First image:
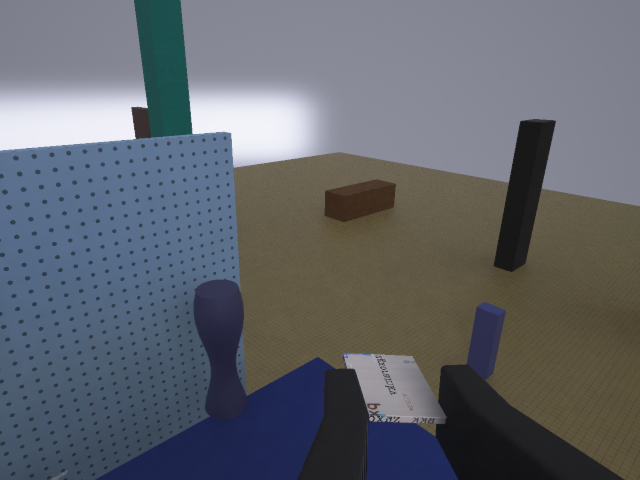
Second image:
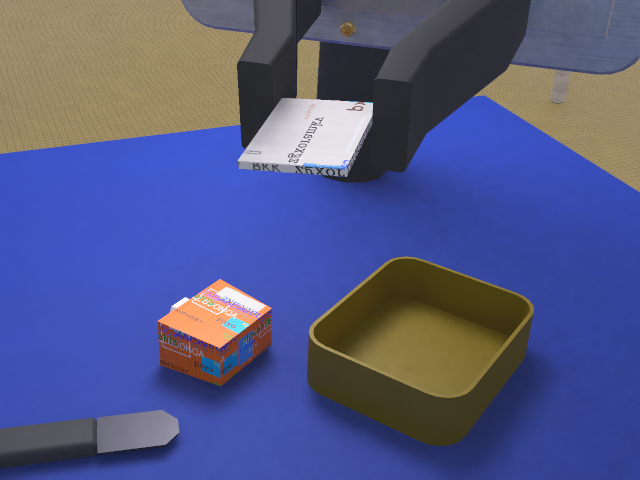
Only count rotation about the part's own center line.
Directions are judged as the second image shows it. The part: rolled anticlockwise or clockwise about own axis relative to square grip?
anticlockwise
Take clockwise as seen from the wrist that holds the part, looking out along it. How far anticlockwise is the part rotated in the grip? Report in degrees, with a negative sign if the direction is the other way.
-5.1
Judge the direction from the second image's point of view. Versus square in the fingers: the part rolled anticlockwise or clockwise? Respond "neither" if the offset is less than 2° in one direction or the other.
anticlockwise
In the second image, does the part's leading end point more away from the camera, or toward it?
toward
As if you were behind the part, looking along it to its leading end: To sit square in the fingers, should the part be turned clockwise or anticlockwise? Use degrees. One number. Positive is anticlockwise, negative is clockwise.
5.1
